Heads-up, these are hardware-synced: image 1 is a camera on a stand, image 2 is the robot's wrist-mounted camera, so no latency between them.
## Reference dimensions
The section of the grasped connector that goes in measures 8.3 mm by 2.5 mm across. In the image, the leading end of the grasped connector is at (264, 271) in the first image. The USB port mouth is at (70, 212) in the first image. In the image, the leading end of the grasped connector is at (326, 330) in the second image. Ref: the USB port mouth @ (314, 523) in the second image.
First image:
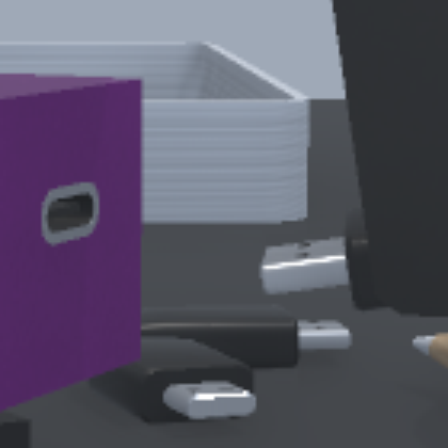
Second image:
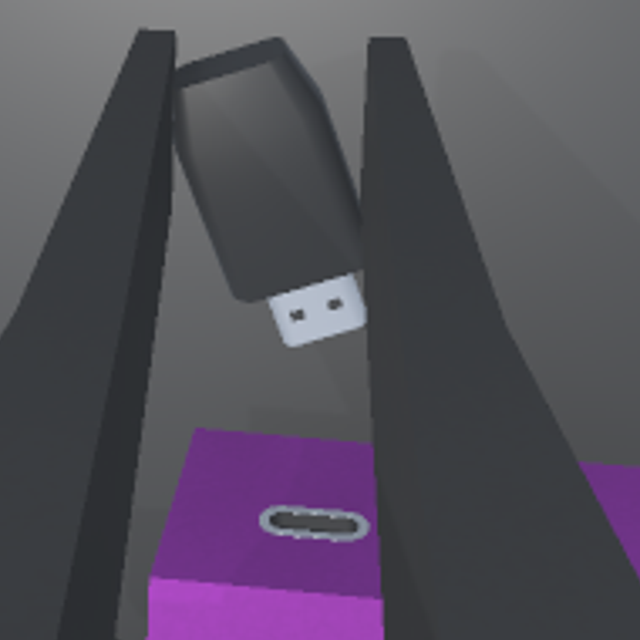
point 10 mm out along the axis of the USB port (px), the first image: (178, 219)
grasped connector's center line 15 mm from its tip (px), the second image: (277, 198)
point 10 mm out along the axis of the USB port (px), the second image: (319, 426)
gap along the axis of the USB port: 18 mm
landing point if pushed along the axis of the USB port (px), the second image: (317, 500)
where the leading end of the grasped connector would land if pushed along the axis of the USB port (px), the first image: (70, 256)

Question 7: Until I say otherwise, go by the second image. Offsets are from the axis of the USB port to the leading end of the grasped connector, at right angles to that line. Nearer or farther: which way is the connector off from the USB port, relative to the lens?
Farther

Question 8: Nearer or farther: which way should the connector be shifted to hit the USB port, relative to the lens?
Nearer

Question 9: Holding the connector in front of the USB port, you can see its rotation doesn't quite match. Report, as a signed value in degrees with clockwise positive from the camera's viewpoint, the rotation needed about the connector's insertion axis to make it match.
+6.3 degrees

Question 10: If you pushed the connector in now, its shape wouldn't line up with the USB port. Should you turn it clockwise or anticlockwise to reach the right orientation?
Turn it clockwise.

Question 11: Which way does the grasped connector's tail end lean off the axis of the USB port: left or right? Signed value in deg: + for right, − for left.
-20.0

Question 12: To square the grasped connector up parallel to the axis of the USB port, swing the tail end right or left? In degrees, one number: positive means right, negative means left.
20.0

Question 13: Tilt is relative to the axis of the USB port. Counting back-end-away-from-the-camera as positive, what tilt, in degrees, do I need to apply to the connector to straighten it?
8.0 degrees

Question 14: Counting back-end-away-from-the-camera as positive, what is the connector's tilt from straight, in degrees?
-8.0 degrees

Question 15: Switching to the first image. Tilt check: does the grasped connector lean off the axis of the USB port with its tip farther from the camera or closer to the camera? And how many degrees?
18.2° closer

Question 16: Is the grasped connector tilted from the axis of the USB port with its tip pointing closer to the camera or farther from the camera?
closer
